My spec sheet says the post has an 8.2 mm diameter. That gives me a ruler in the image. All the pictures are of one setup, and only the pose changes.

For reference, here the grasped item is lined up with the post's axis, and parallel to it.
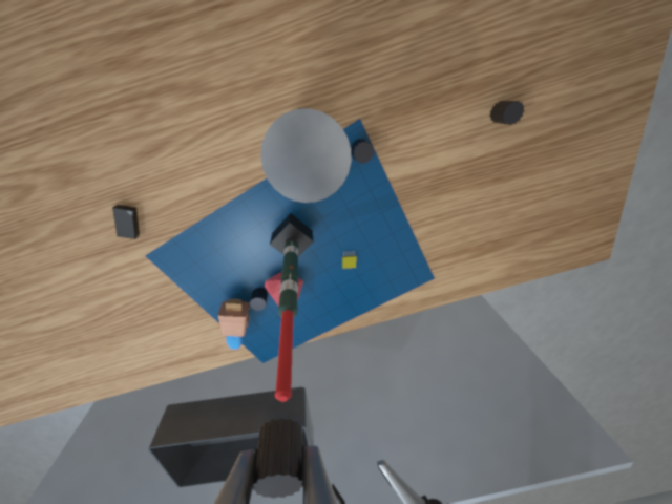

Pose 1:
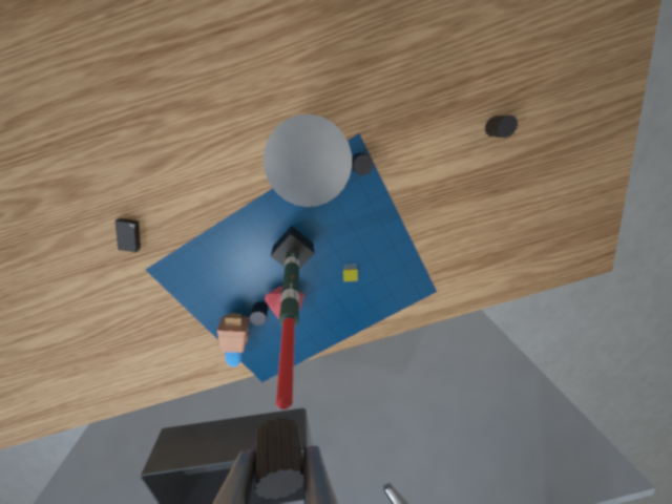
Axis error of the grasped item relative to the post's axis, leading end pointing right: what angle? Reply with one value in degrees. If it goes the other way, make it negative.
-7
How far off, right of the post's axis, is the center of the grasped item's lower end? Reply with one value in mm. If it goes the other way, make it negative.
-2
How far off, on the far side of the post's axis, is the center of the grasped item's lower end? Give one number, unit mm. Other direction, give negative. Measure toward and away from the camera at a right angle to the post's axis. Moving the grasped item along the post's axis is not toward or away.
+5
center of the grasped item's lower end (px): (277, 431)
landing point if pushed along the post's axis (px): (278, 413)
